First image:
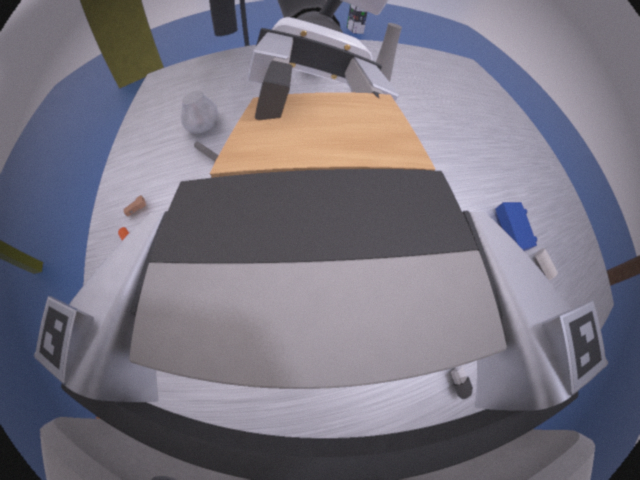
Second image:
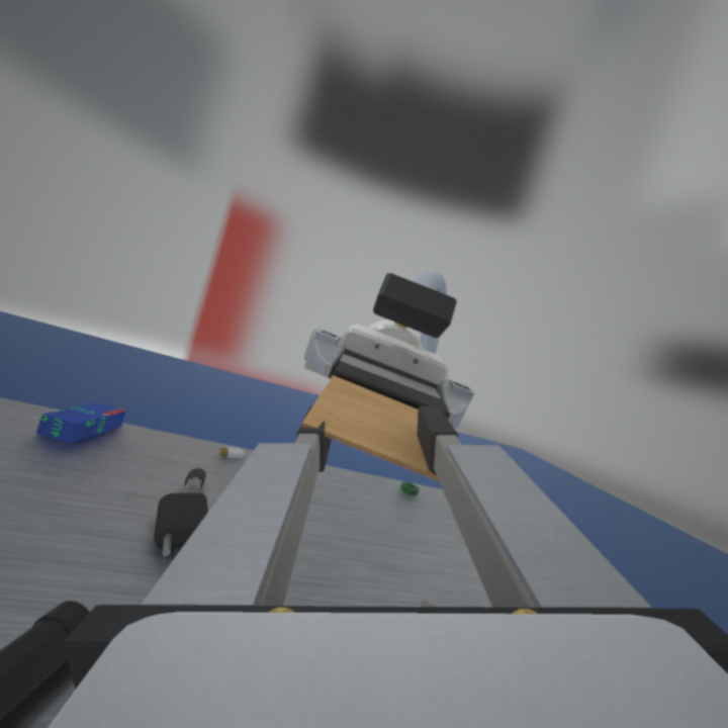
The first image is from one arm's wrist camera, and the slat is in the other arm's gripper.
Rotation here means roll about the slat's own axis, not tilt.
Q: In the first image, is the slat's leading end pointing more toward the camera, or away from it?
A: toward
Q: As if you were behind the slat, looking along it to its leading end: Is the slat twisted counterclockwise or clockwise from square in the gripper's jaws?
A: clockwise
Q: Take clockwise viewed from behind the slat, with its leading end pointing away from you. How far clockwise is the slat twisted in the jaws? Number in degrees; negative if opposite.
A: 21
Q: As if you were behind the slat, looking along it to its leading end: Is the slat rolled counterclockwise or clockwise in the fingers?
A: clockwise
